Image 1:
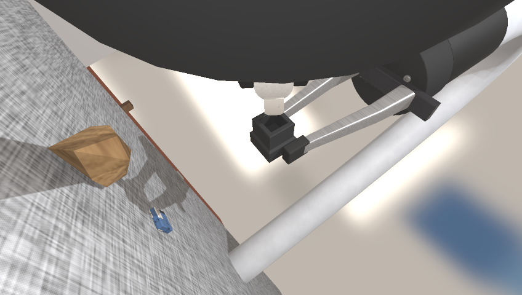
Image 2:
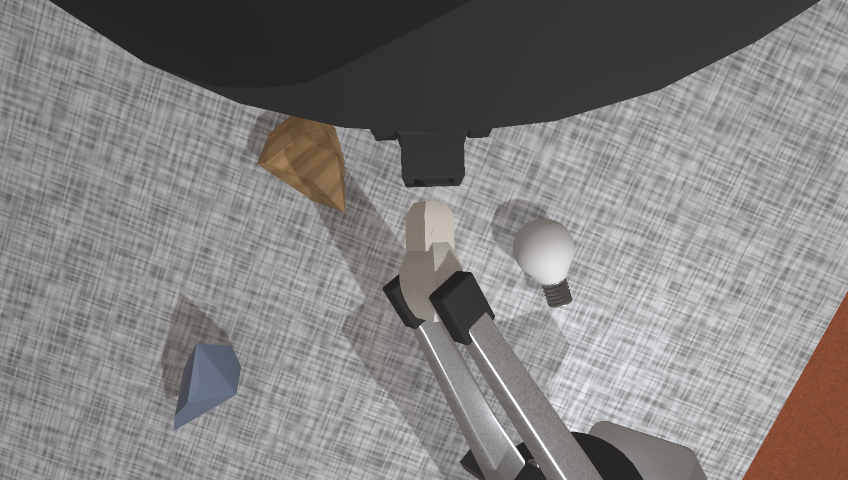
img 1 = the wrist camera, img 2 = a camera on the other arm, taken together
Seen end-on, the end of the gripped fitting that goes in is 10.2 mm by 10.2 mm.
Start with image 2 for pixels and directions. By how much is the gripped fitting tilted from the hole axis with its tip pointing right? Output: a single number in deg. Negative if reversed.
0.2
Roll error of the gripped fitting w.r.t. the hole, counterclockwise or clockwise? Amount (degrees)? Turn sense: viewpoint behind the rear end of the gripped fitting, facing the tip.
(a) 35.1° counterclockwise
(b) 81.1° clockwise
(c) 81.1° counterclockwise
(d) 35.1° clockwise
d
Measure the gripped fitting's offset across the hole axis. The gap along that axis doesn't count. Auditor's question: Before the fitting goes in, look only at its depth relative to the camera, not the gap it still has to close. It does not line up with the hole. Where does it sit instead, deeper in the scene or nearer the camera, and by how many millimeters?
Nearer the camera, 1.5 mm
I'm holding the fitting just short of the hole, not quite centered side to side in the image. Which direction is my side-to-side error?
Leftward.
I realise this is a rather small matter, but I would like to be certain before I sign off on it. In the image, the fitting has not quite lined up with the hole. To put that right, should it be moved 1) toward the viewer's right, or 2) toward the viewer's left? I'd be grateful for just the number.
1
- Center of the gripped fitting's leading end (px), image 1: [273, 110]
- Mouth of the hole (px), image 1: [273, 120]
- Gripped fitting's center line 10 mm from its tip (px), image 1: [273, 97]
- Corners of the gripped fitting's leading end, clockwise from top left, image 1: [268, 106], [279, 106], [280, 114], [268, 115]
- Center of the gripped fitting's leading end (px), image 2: [428, 202]
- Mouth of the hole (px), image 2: [433, 182]
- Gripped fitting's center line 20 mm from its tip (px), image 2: [430, 270]
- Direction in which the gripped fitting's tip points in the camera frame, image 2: [-0.02, -1.00, -0.01]
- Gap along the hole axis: 6.0 mm
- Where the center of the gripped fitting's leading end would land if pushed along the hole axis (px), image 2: [428, 181]
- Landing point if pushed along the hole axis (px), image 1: [273, 118]
